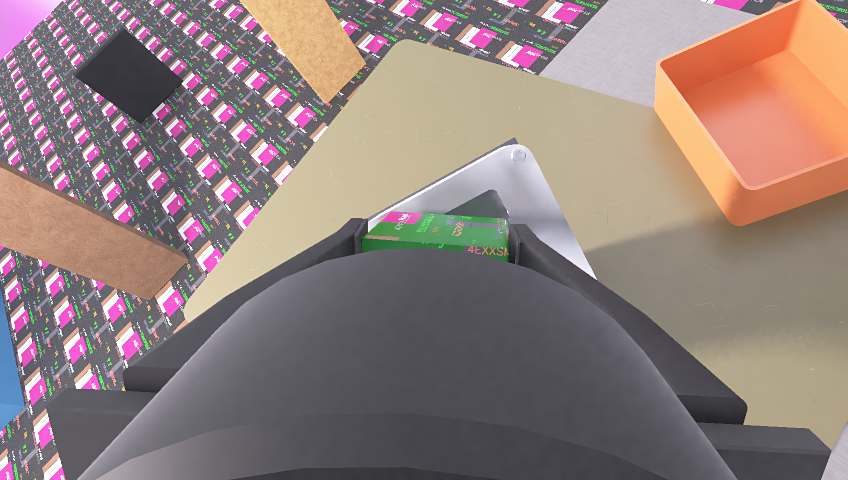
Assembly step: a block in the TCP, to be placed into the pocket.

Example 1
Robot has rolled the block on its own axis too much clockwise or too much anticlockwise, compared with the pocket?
clockwise

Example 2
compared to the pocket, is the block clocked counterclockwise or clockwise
clockwise

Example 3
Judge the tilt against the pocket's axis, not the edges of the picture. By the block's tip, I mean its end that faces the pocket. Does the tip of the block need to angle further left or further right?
Further left

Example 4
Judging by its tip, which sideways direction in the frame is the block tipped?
Right

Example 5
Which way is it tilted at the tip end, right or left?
right

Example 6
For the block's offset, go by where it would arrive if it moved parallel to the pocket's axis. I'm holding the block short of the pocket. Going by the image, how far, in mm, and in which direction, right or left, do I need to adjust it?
2 mm, right

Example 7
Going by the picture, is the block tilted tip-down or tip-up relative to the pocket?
tip-up
